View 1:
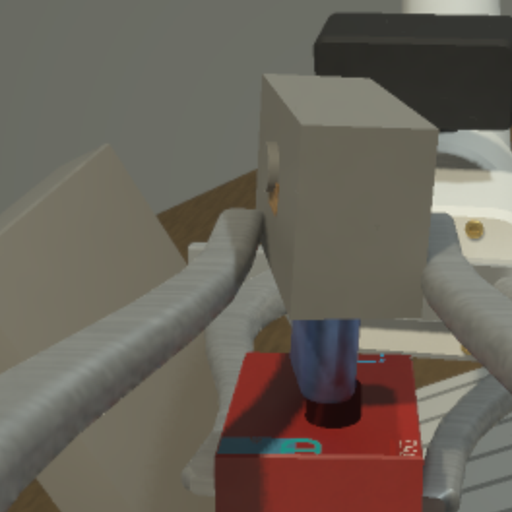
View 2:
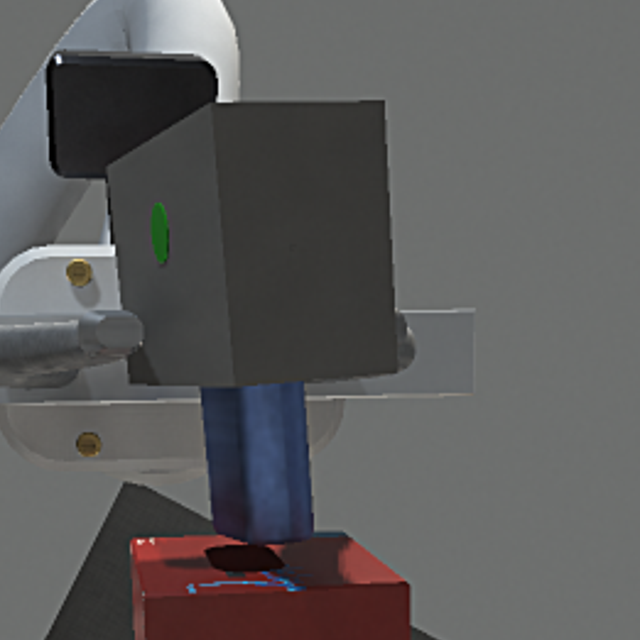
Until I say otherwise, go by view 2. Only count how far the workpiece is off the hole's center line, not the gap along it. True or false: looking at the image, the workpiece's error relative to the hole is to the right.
True

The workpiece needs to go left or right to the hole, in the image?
Left

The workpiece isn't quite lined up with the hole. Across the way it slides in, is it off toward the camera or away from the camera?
toward

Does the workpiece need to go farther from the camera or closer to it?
Farther from the camera, by 1.6 mm.

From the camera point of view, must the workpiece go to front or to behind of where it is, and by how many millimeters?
To behind, 1.6 mm

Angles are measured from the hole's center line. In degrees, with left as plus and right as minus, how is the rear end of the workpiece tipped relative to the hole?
+3°

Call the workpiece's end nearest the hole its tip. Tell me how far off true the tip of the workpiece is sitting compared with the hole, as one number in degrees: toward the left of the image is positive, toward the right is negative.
-3°

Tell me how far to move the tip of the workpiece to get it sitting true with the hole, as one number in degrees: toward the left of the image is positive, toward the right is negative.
3°
